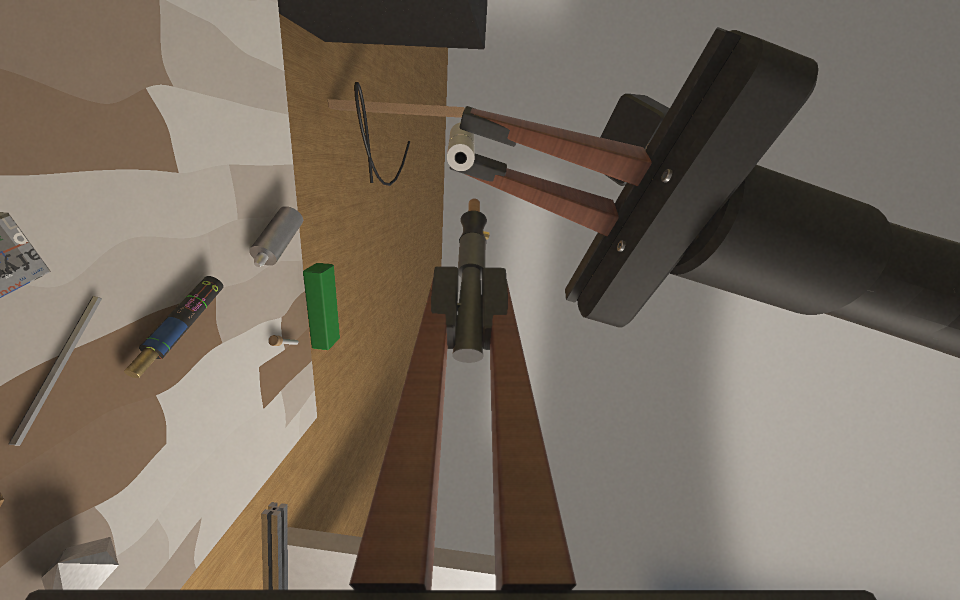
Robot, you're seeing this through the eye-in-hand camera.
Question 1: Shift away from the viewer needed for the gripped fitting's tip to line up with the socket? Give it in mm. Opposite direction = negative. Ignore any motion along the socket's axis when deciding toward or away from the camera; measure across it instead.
-5.7
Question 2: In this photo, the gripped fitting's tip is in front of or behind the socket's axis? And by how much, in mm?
5.7 mm behind
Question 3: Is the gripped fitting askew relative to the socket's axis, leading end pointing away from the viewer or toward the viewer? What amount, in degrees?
12° toward
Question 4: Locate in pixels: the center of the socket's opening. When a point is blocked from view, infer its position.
[460, 157]
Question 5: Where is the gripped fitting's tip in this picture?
[474, 202]
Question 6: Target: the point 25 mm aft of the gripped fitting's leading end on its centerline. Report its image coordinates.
[472, 256]
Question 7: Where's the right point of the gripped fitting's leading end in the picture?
[480, 203]
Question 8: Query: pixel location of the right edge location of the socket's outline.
[466, 158]
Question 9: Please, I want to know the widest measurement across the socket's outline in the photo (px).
12
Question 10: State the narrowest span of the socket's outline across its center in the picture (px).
11
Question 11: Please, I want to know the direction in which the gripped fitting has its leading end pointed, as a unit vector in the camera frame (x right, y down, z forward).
[0.02, -0.82, 0.57]
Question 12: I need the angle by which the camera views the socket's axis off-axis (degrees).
23
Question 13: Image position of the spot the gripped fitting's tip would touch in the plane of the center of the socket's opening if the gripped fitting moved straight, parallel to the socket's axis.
[474, 172]
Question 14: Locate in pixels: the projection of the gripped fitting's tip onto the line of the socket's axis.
[458, 186]
